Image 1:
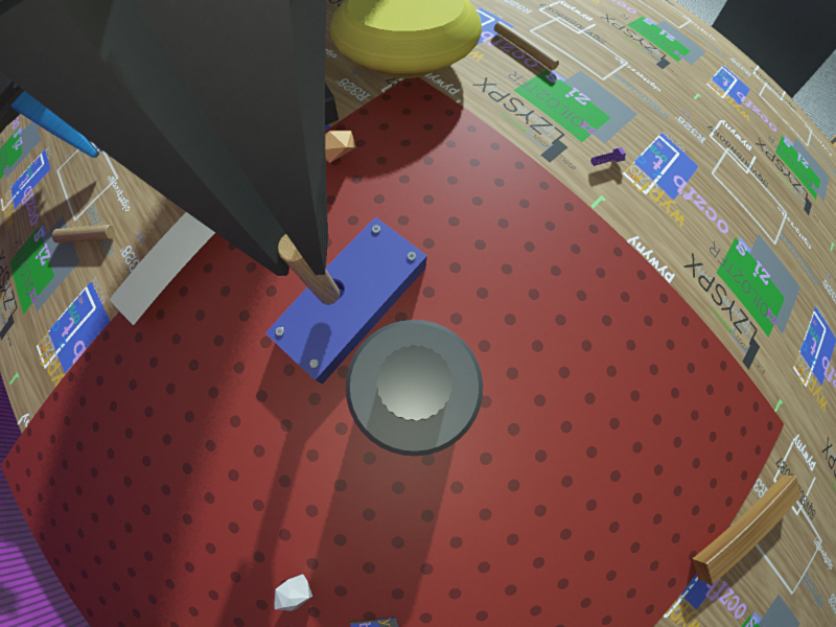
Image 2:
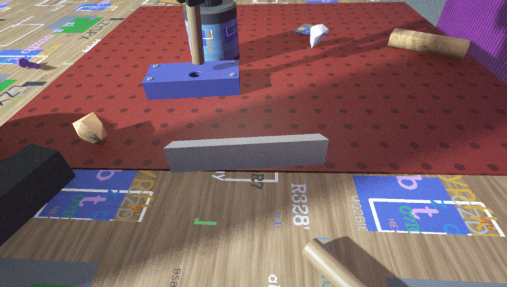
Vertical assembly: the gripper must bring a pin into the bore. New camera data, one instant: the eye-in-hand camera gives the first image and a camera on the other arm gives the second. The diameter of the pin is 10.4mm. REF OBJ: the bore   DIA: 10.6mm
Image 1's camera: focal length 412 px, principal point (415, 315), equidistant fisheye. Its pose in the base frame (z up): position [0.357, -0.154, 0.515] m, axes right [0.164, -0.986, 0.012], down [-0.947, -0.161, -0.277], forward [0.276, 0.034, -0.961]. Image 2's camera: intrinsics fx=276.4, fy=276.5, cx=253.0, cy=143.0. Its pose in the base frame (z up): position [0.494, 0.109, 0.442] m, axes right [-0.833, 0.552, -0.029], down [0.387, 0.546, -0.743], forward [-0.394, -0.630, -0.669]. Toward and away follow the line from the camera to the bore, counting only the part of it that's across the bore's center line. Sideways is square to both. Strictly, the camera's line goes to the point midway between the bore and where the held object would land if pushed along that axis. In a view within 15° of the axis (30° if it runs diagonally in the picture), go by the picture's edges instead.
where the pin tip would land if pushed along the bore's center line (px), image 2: (200, 71)
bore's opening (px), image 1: (332, 290)
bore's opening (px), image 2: (195, 74)
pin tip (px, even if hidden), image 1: (328, 294)
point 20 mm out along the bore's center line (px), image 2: (191, 52)
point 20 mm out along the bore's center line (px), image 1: (324, 275)
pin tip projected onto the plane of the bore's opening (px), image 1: (332, 300)
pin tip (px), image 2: (198, 62)
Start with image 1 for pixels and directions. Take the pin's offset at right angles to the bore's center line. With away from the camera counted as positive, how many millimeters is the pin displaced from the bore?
-4 mm
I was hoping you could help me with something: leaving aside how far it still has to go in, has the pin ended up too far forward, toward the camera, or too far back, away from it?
forward
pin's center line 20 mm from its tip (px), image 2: (196, 39)
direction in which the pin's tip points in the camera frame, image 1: [-0.01, 0.20, 0.98]
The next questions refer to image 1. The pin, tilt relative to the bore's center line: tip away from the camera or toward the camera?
away
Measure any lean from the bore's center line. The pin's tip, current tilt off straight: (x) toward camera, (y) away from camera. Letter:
y
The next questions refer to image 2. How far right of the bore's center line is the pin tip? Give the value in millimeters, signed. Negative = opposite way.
4
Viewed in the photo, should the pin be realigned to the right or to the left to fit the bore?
Left
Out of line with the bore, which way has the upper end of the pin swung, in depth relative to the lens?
Away from the lens
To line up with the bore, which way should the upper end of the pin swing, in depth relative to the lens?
Toward the lens
